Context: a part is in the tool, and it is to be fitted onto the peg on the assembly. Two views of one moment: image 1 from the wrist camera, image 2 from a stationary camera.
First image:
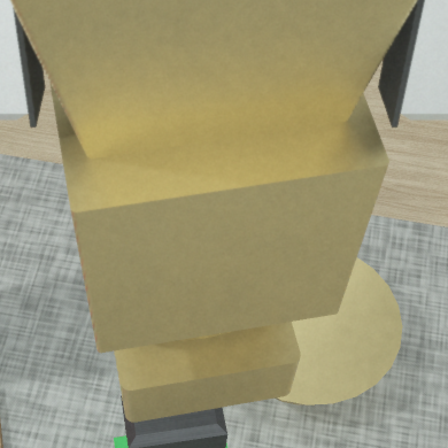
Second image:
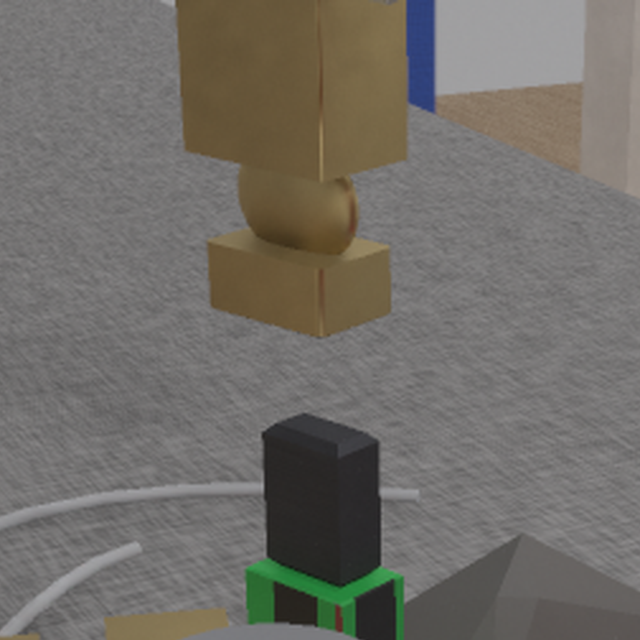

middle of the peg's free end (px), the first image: (173, 411)
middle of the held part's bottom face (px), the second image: (300, 310)
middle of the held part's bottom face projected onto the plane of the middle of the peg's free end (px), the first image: (196, 408)
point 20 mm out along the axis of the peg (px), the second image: (317, 334)
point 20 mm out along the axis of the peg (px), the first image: (173, 369)
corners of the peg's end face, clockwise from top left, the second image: (275, 423), (304, 412), (365, 432), (337, 443)
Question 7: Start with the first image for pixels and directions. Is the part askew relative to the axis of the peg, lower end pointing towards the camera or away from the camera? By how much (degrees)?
0.0°
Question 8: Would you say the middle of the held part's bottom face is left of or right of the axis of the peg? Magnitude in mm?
right, 5 mm
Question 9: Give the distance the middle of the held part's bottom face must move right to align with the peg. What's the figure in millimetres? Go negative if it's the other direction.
-5
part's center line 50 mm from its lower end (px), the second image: (292, 55)
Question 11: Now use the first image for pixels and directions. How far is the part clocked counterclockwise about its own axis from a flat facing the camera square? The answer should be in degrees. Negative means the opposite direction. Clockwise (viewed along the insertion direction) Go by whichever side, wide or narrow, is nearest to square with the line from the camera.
+13.8
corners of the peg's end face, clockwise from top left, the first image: (130, 399), (210, 387), (217, 423), (135, 435)
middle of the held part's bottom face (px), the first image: (198, 357)
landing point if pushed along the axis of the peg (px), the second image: (304, 421)
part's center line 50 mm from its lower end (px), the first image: (206, 183)
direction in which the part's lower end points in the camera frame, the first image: [0.00, 0.44, 0.90]
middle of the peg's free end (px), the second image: (320, 427)
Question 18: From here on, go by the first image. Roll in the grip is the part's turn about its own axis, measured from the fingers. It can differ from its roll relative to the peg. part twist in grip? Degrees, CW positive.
-10.7°
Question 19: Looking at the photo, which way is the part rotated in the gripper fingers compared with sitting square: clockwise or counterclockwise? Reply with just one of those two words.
counterclockwise
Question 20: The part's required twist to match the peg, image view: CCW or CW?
CW
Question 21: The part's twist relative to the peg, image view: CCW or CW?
CCW
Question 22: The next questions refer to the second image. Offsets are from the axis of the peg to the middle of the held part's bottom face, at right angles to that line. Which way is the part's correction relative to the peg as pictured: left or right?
Right
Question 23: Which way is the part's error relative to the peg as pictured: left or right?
Left
